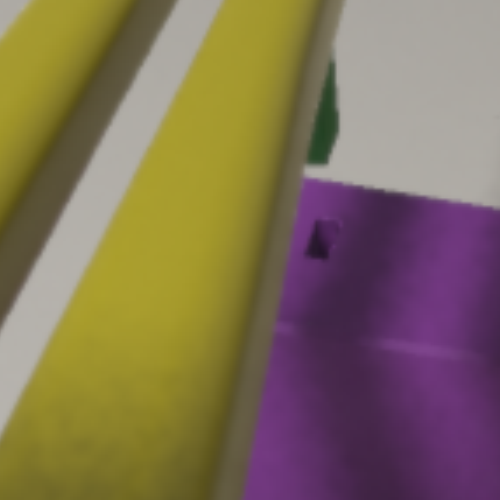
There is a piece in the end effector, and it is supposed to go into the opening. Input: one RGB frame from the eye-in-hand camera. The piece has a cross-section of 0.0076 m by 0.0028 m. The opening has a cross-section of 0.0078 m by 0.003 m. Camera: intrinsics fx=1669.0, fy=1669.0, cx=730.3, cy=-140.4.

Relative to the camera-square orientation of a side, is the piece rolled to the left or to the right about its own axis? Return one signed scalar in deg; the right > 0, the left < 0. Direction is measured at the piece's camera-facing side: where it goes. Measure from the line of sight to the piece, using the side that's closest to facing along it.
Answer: -15.5

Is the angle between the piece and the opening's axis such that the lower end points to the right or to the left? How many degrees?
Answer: Right, 8.3°

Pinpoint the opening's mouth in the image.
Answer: (322,237)

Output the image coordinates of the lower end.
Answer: (322,148)

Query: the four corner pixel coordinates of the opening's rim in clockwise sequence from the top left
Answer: (318,217), (340,220), (327,259), (304,255)

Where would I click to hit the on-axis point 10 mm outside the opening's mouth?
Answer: (329,177)

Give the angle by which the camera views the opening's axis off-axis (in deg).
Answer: 49.6°

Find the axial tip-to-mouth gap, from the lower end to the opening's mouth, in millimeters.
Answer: 14 mm

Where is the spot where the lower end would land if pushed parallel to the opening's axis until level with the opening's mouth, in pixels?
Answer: (313,236)

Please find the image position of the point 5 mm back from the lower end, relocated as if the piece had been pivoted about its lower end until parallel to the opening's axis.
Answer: (326,116)

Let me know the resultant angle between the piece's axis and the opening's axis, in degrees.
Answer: 8.4°
